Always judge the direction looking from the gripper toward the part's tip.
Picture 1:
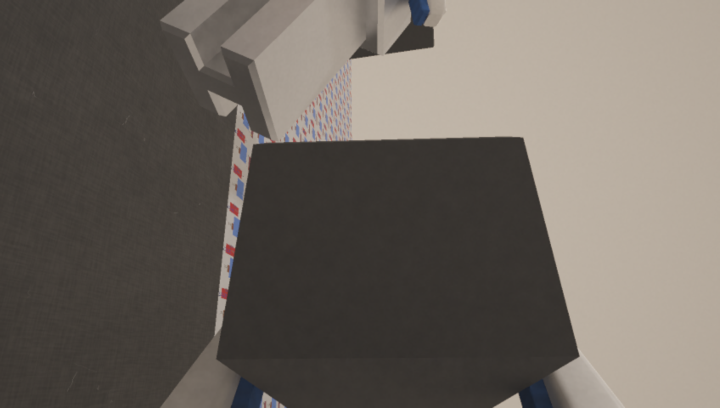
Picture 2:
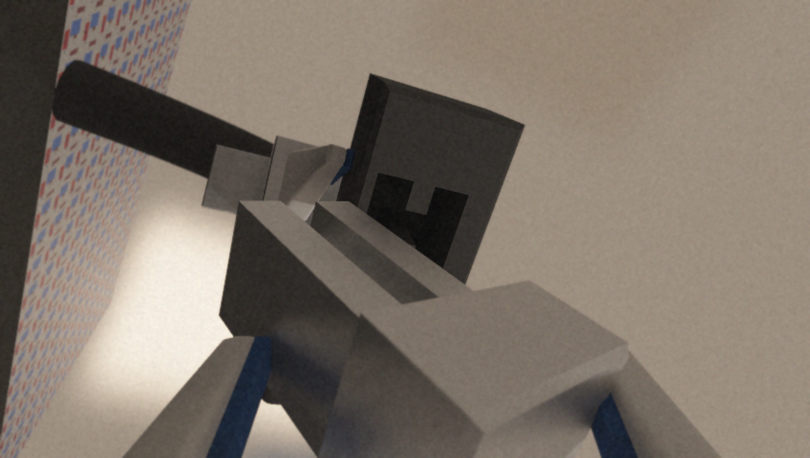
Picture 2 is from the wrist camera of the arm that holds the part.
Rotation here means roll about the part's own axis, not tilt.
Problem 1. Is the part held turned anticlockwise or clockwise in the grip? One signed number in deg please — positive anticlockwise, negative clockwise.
-22.3
